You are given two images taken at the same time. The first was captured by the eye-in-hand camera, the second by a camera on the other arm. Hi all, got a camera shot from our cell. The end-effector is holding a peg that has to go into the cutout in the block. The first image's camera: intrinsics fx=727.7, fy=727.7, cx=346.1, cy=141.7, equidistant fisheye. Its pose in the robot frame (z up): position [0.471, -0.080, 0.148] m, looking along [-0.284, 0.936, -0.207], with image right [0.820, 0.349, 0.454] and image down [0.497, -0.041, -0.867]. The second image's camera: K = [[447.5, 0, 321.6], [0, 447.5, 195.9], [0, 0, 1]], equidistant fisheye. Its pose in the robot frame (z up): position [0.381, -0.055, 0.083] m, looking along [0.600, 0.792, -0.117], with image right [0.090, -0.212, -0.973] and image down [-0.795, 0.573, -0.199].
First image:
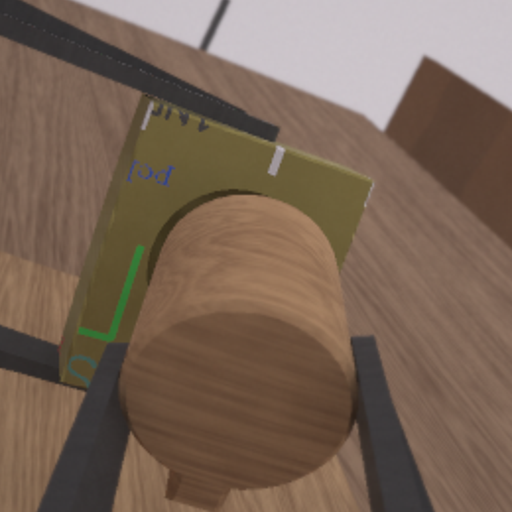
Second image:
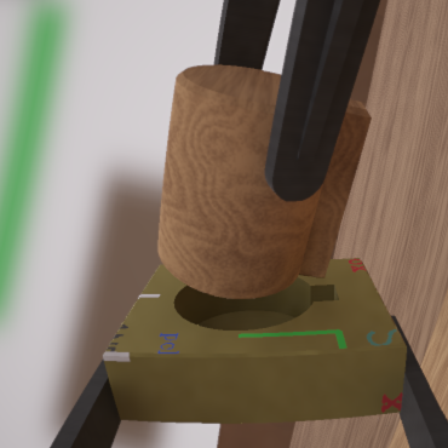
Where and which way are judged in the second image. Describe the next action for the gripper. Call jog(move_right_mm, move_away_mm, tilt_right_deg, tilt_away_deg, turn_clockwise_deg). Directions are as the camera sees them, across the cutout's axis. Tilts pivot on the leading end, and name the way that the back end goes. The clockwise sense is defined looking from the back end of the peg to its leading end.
jog(2.7, -0.1, -12, 15, 1)
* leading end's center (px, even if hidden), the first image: (247, 276)
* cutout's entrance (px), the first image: (231, 272)
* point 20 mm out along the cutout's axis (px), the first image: (257, 307)
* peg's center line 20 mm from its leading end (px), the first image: (243, 330)
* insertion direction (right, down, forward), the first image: [-0.38, -0.15, 0.91]
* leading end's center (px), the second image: (229, 255)
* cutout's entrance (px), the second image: (244, 295)
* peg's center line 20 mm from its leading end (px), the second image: (242, 179)
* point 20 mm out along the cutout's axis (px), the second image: (238, 217)
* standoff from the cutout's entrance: 11 mm
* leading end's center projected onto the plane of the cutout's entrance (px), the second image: (233, 296)
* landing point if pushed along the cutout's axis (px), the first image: (234, 259)
